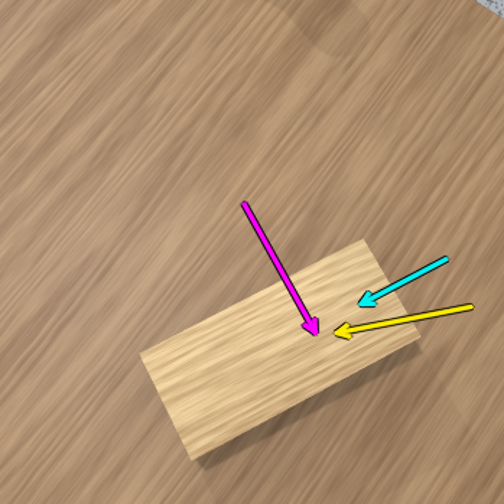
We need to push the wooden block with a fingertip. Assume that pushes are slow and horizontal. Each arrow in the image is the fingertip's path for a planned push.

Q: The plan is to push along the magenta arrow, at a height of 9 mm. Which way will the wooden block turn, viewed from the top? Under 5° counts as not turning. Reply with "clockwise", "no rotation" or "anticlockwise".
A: clockwise

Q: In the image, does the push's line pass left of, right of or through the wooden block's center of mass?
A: Right of it

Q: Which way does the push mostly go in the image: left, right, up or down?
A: down
